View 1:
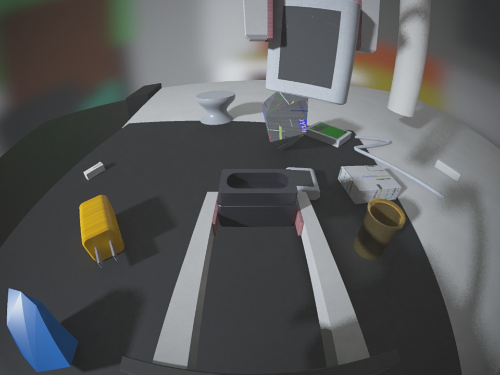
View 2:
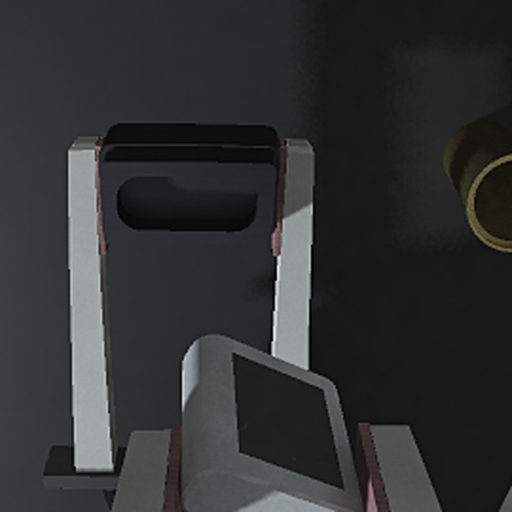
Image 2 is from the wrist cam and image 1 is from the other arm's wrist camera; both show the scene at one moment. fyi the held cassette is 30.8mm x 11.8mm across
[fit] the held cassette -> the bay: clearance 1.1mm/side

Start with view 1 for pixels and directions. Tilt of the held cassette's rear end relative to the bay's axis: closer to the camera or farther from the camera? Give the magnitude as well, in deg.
1° farther

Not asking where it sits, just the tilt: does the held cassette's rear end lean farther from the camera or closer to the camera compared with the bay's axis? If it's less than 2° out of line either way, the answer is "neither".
neither

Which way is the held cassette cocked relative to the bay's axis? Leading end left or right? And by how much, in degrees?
2° left

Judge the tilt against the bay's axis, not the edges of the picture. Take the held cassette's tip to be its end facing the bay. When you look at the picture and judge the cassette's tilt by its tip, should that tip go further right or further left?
The tip should go further right.

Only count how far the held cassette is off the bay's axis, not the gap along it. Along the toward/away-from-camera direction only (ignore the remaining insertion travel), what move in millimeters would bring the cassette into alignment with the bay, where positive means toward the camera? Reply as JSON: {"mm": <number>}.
{"mm": -11}

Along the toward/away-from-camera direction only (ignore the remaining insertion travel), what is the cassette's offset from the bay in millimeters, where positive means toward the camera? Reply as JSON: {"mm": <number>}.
{"mm": 11}

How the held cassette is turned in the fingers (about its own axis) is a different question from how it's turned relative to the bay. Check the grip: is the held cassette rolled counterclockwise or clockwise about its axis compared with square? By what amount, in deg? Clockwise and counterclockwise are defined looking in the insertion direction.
29° clockwise

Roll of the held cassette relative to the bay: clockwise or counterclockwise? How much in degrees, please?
26° clockwise
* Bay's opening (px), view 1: (257, 180)
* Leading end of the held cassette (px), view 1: (305, 94)
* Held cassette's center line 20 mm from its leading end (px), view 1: (311, 42)
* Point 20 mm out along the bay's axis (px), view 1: (258, 146)
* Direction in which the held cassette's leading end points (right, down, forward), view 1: [-0.04, 0.79, 0.61]
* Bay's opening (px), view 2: (187, 204)
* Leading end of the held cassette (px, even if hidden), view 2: (261, 378)
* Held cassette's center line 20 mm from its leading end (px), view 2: (269, 447)
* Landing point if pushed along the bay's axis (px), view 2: (255, 255)
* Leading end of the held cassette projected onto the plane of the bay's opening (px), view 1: (292, 196)

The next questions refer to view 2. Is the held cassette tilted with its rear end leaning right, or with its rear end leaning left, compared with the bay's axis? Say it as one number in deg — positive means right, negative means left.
2

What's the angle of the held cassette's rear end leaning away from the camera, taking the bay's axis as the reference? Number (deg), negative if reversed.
-1

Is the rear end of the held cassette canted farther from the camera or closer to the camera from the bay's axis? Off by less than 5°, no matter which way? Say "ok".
ok
